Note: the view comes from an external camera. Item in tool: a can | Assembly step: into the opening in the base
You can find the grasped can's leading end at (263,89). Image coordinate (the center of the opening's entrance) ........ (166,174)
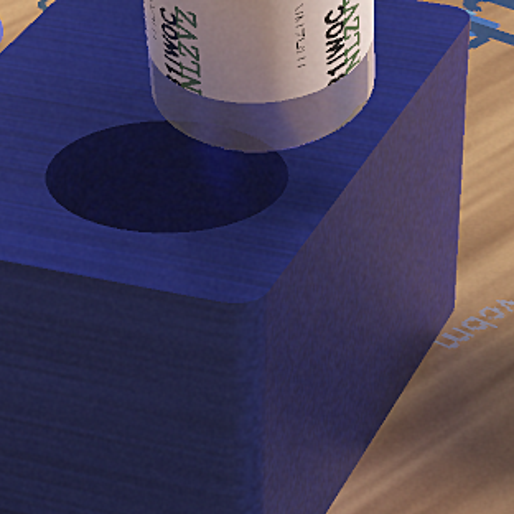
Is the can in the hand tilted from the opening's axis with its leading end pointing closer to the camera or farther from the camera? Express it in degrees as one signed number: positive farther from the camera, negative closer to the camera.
13
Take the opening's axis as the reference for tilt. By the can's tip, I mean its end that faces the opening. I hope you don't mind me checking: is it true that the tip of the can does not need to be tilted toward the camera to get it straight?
No
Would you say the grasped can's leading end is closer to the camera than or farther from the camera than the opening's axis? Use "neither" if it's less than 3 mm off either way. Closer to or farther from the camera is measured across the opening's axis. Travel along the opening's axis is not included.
Farther
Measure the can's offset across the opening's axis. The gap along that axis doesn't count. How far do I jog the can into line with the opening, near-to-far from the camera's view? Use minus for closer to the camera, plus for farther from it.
-12.6 mm
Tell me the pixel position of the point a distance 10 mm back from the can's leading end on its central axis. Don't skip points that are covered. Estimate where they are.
(260,35)
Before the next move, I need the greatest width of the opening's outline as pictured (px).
243 px
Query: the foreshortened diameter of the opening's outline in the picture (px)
112 px
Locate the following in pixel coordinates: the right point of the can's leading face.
(361,84)
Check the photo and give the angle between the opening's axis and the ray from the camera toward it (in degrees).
63°
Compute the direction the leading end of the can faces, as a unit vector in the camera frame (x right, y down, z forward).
[0.08, 0.69, 0.72]
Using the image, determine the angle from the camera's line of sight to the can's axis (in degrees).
51°
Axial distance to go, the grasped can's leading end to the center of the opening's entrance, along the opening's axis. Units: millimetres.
7.6 mm
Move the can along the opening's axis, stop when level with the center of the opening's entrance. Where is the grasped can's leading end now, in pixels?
(262,135)
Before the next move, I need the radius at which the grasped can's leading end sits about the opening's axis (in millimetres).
18.9 mm
